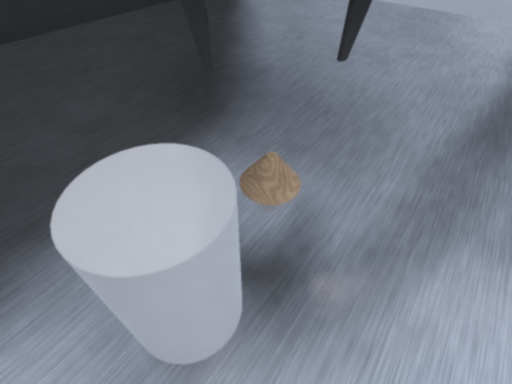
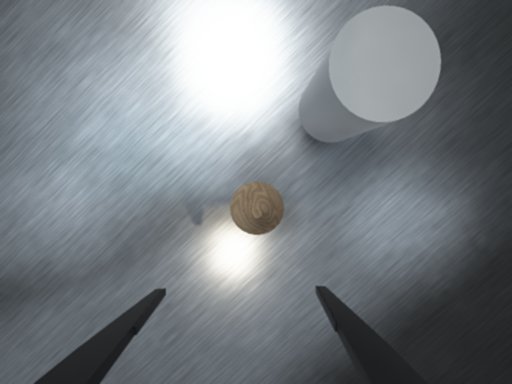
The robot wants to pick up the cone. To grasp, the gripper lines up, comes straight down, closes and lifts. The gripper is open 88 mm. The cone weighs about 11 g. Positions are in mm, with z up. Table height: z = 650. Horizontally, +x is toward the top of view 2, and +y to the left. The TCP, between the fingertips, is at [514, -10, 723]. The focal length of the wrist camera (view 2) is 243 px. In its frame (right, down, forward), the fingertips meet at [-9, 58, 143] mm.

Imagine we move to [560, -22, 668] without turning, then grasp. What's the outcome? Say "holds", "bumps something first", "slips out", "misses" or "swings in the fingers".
slips out
